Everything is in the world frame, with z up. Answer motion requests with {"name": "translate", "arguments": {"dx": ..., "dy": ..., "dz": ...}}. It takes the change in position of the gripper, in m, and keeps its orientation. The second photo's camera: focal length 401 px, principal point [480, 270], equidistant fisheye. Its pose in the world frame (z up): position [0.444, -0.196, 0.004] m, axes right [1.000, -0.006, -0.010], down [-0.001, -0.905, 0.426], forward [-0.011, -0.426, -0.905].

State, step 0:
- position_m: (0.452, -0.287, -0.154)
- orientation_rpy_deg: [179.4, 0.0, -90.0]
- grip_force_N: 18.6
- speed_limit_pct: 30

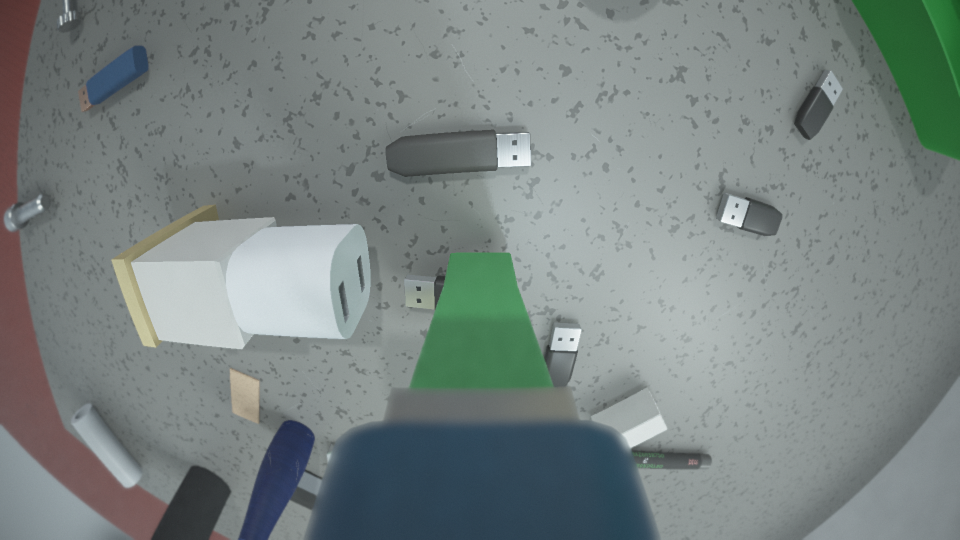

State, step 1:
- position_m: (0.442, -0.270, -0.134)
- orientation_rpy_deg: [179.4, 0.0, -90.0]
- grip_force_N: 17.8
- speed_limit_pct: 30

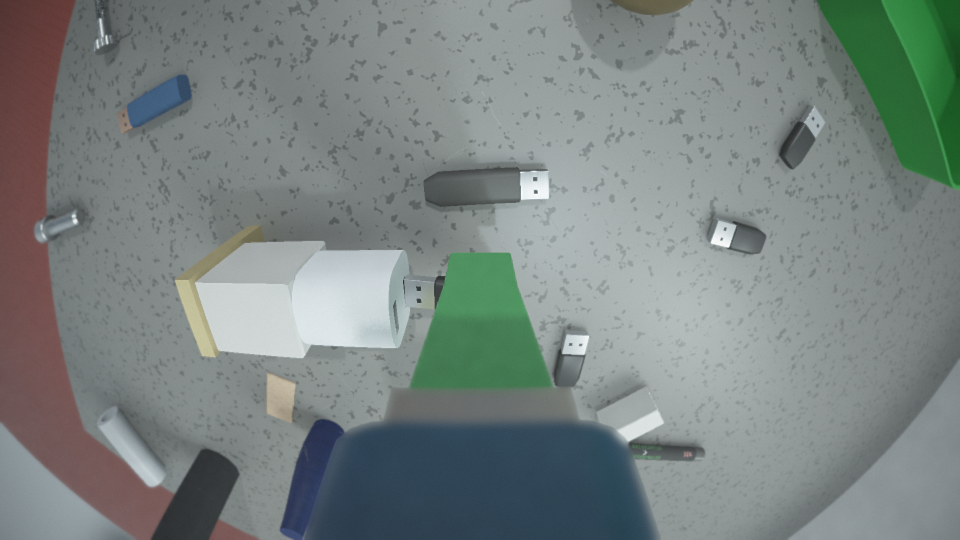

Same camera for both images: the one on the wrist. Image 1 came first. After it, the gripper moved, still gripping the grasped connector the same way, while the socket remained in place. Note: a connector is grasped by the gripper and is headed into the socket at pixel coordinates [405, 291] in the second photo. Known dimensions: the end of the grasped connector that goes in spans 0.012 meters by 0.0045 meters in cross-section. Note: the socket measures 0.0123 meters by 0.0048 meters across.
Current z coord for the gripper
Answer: -0.134 m

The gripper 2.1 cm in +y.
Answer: {"name": "translate", "arguments": {"dx": 0.000, "dy": 0.021, "dz": 0.000}}
